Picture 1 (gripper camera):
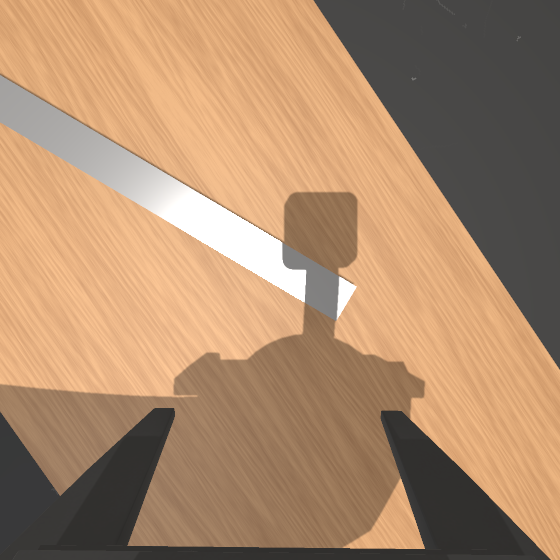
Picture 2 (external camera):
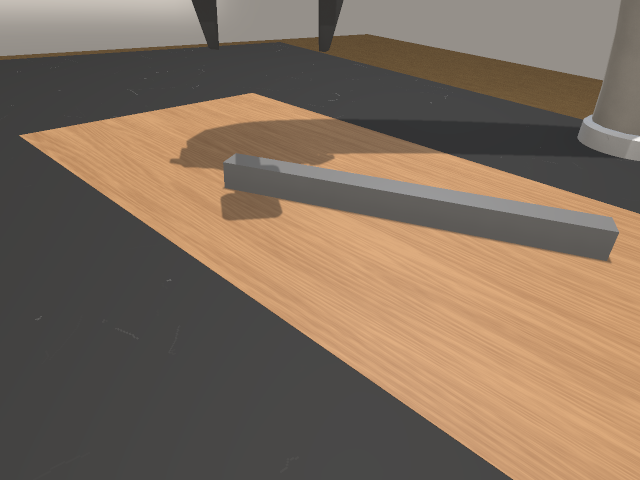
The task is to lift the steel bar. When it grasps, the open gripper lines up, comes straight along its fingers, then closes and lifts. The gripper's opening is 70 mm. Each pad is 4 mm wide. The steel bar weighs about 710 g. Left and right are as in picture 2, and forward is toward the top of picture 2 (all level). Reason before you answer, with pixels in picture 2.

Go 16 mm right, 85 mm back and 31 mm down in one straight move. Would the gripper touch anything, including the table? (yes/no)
Path of the gripper's tip: [270, 50] to [285, 132]
Height above the table: 85 mm to 54 mm
Nothing is in the way.
Answer: no
